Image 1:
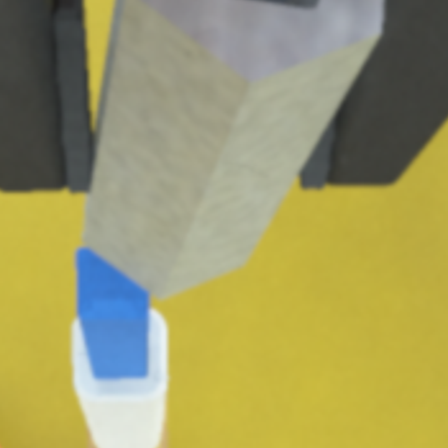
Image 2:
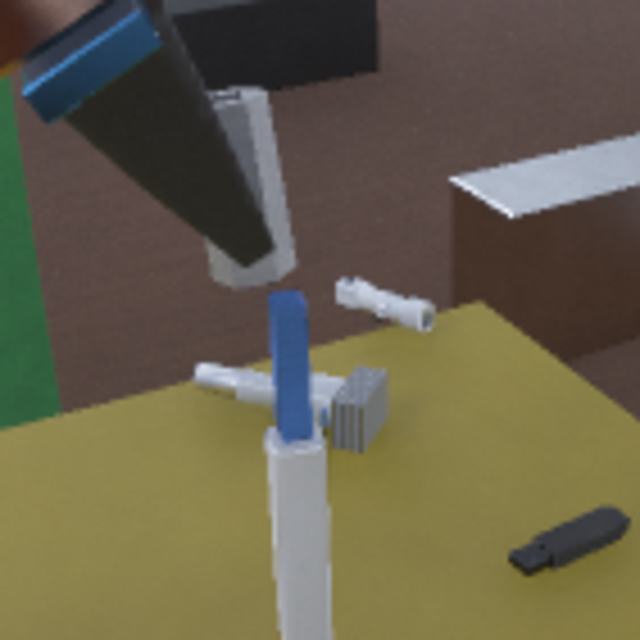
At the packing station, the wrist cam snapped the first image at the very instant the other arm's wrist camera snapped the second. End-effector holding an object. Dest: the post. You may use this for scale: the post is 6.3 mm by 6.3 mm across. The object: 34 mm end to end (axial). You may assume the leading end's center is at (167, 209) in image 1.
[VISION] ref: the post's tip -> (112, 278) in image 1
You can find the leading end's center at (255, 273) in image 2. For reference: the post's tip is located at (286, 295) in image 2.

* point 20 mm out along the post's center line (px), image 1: (104, 197)
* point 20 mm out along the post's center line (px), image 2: (280, 195)
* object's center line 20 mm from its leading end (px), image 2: (236, 171)
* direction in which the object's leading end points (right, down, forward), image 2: [0.18, 0.94, 0.29]
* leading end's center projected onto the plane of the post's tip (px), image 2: (256, 288)
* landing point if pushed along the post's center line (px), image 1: (166, 221)
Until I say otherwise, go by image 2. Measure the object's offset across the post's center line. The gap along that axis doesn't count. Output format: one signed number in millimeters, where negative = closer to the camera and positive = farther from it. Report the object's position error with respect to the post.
3.9
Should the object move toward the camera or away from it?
toward
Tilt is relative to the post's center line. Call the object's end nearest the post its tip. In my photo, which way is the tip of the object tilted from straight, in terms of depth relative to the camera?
Toward the camera
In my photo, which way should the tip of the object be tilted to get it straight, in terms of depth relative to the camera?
Away from the camera
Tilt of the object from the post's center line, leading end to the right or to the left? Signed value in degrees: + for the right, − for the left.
6
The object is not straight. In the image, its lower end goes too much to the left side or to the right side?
right
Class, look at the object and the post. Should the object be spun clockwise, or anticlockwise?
anticlockwise
